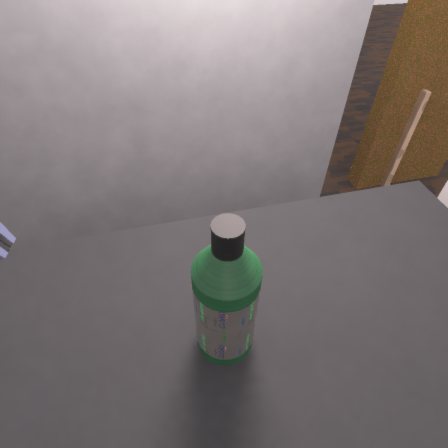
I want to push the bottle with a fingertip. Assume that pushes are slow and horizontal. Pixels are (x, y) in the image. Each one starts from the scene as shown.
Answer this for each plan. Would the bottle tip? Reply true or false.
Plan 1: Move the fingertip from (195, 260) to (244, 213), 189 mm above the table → true
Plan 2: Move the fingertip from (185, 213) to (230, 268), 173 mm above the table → true
